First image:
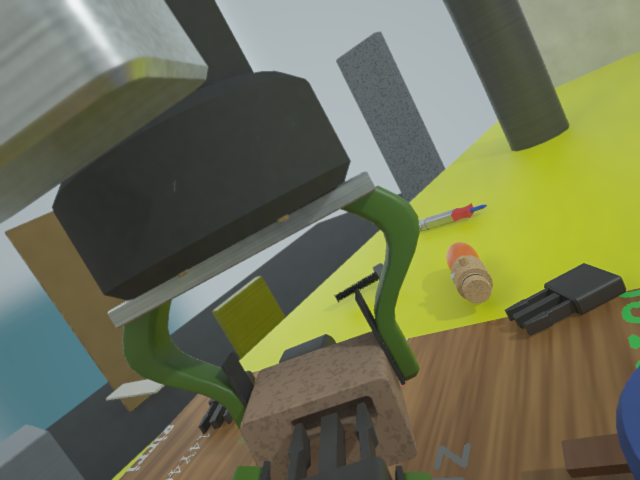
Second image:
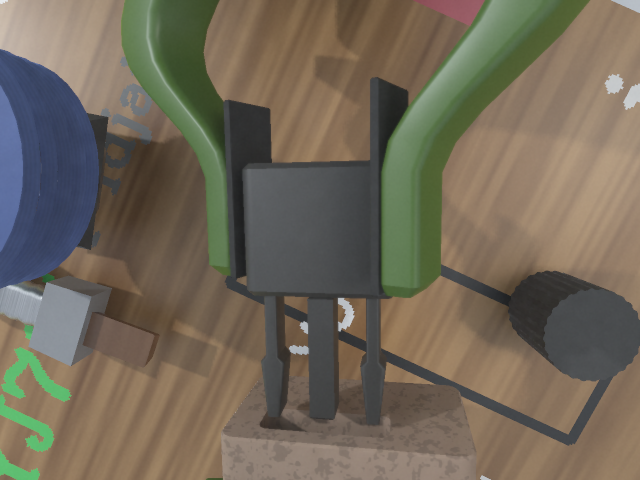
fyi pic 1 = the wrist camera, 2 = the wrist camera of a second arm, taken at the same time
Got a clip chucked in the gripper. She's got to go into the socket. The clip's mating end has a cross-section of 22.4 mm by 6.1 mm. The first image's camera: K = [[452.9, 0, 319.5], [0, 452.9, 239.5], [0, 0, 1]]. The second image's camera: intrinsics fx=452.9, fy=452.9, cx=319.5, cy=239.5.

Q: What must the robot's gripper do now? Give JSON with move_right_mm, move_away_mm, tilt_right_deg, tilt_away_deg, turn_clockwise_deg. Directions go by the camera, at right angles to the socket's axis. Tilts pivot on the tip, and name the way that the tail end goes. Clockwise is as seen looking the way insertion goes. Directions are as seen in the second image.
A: {"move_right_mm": 0.0, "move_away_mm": 0.3, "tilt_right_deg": 0, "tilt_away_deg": 0, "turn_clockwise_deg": 0}
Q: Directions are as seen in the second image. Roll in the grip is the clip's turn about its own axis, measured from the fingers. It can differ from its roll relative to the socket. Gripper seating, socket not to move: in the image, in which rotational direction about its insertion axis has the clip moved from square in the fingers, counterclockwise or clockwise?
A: Counterclockwise
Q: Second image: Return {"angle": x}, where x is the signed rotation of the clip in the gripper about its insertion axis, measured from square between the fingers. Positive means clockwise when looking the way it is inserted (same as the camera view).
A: {"angle": -22}
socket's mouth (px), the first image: [333, 419]
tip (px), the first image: [333, 423]
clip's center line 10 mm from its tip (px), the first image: [332, 447]
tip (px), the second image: [324, 412]
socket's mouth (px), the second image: [325, 422]
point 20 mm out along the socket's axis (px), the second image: [323, 317]
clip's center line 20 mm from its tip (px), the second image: [323, 306]
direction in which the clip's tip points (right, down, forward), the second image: [0.02, 0.99, 0.12]
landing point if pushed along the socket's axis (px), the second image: [325, 423]
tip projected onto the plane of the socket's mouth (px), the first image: [333, 418]
